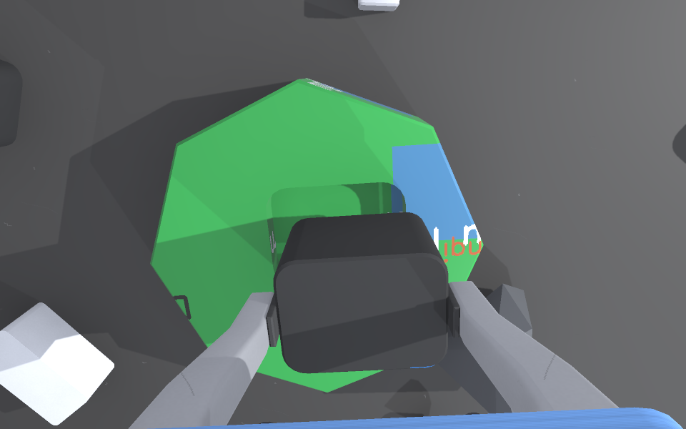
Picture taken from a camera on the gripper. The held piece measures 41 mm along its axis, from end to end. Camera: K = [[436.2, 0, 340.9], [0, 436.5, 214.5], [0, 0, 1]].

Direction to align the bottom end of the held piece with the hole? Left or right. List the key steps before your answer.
Leading end at (359, 262), hole at (337, 236)
Gap along the axis ≈ 9.7 mm
Pushed straight in, it lands at (358, 252)
Its miss has a component of 21.2 px right
Scale that way ≈ 2.41 px/mm
Offset = 21.2 / 2.41 = 8.8 mm
Answer: left

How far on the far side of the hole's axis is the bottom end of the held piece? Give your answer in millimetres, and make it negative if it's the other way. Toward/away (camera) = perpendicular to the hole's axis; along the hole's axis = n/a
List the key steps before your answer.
Leading end at (359, 262), hole at (337, 236)
Gap along the axis ≈ 9.7 mm
Pushed straight in, it lands at (358, 252)
Its miss has a component of 15.7 px away from the camera
Scale that way ≈ 2.24 px/mm
Offset = 15.7 / 2.24 = 7.0 mm
Answer: +7.0

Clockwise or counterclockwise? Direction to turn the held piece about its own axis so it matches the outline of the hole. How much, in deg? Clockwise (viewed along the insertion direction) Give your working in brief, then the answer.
Across its leading end, its midline runs from (295, 265) to (423, 258)
Matched to the hole, that would run from (295, 265) to (423, 258)
So it's rolled about 0°
Answer: 0 degrees

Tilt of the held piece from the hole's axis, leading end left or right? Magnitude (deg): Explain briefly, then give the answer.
Leading end at (359, 262)
30 mm back along its center line: (361, 299)
If it were straight, that would be at (361, 299)
The difference has a component of 0.3 px right
At about 3.02 px/mm, that's 0.3 / 3.02 = 0.1 mm
Its rear end leans asin(0.1 / 30) = 0° that way
Answer: 0 degrees

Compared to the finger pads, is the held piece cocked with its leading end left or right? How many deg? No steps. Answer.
0 degrees

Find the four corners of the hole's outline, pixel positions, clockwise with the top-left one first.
(263, 189), (405, 180), (407, 281), (275, 288)

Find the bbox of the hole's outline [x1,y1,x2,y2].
[263, 180, 407, 288]

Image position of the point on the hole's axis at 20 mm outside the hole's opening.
(336, 256)

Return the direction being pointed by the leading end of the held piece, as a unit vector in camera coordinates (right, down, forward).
[0.01, -0.31, 0.95]

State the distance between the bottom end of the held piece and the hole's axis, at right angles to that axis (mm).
11.2 mm
